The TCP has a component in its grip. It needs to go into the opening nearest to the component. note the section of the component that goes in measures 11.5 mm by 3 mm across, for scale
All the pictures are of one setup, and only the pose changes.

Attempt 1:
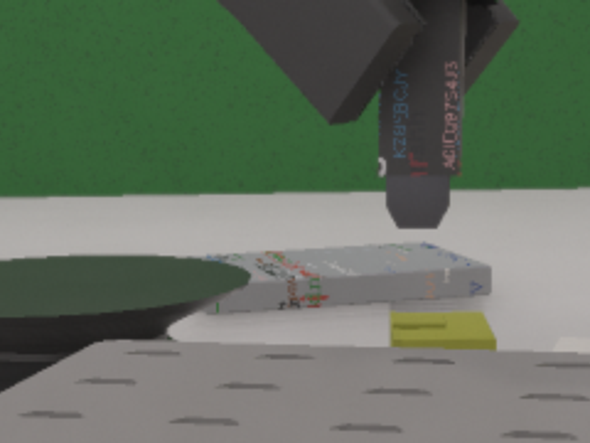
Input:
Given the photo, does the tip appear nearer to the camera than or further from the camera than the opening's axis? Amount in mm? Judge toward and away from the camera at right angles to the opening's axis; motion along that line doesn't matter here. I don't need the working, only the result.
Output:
4 mm further
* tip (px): [418, 228]
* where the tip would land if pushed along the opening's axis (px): [417, 386]

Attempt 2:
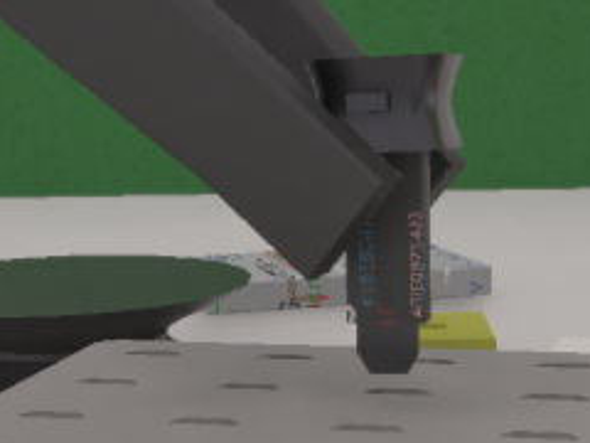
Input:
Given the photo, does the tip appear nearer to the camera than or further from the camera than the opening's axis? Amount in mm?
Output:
7 mm nearer
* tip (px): [389, 373]
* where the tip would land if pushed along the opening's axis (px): [389, 400]

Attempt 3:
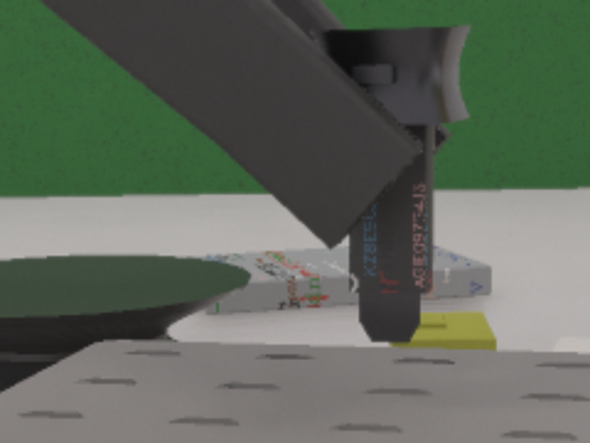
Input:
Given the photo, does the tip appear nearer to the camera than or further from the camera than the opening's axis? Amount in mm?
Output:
1 mm nearer
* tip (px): [391, 341]
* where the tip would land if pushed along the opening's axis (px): [391, 393]

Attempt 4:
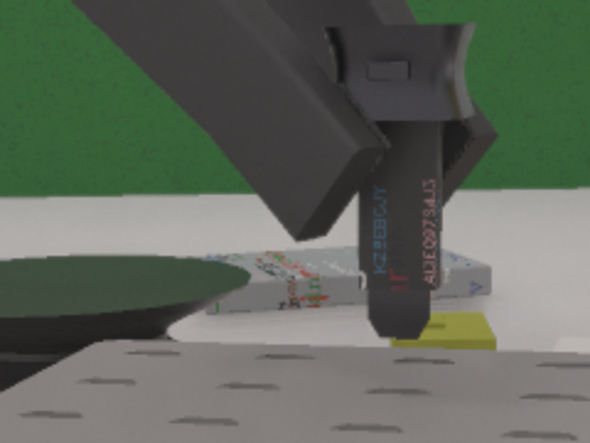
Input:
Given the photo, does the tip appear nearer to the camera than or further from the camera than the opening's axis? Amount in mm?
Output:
1 mm nearer
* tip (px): [399, 338]
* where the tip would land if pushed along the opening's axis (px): [399, 392]

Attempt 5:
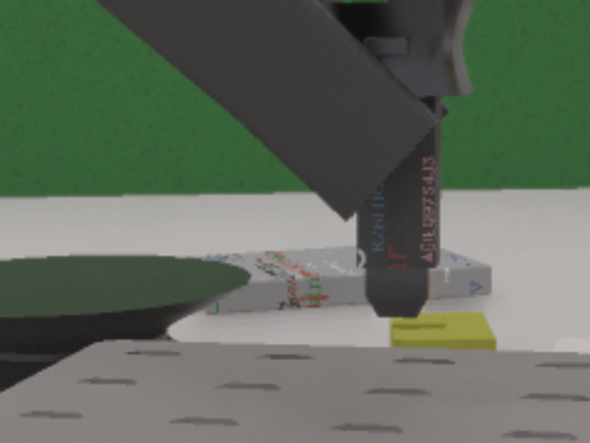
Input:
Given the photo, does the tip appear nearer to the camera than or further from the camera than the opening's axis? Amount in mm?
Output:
0 mm
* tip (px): [398, 317]
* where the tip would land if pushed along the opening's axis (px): [398, 391]

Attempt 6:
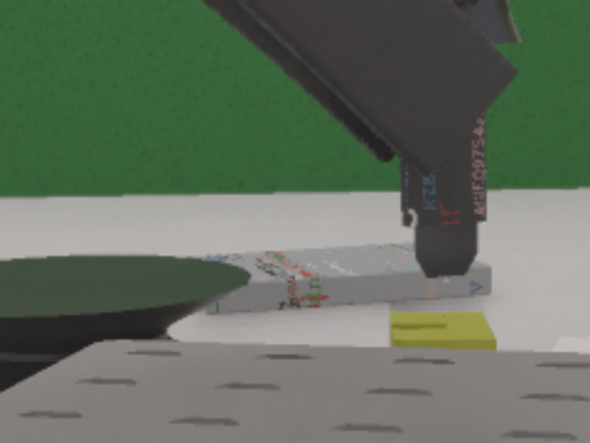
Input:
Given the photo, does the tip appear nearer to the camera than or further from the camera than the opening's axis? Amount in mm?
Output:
1 mm nearer
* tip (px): [445, 275]
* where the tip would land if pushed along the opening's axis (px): [443, 392]
